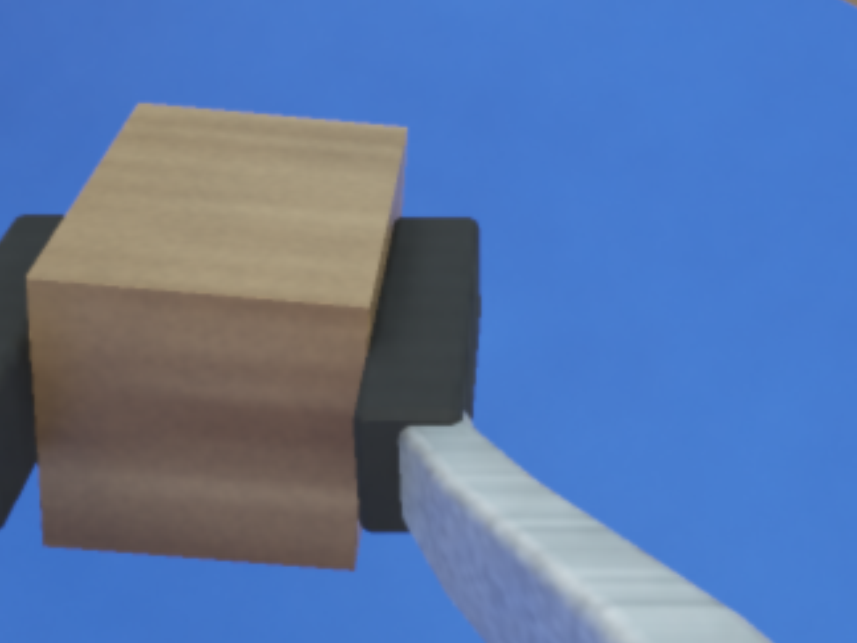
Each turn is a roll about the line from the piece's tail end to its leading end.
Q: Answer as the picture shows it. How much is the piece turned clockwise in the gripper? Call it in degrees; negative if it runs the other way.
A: 5
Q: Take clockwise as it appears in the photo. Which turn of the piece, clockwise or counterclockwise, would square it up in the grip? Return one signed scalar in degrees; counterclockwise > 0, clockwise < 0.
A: 5
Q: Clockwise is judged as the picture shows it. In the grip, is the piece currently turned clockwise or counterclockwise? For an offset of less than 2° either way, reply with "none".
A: clockwise
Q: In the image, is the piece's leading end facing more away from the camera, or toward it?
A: away
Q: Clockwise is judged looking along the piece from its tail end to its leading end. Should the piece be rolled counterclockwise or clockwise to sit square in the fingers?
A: counterclockwise
